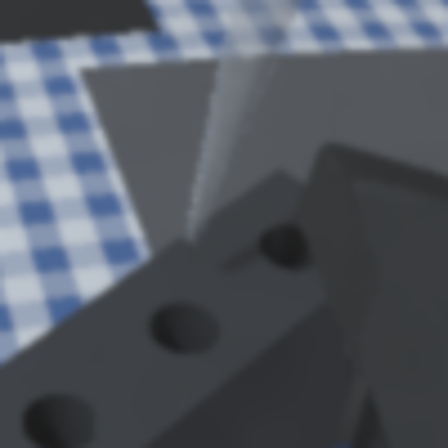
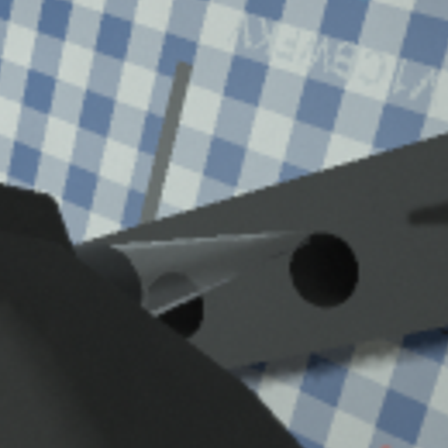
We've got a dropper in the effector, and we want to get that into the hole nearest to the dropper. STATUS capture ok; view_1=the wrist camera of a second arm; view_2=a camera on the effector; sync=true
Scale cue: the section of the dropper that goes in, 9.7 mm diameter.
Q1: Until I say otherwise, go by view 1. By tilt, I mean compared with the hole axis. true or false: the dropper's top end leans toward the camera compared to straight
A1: false
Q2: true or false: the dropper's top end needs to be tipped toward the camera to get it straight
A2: true
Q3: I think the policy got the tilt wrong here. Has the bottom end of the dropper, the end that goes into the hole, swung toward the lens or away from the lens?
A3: toward
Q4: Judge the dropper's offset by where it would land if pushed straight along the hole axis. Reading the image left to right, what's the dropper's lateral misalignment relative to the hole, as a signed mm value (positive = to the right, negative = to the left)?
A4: -0.8 mm
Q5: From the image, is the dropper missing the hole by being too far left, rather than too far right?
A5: Yes
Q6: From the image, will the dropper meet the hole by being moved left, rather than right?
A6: No
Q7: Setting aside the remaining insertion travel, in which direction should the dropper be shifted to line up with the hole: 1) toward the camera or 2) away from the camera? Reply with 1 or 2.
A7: 1
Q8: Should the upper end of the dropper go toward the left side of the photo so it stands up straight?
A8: Yes
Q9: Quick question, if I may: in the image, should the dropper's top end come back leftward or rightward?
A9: It should come back 7° leftward.
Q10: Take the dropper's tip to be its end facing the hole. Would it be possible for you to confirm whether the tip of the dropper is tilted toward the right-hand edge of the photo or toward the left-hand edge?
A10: It is tilted toward the left-hand edge.
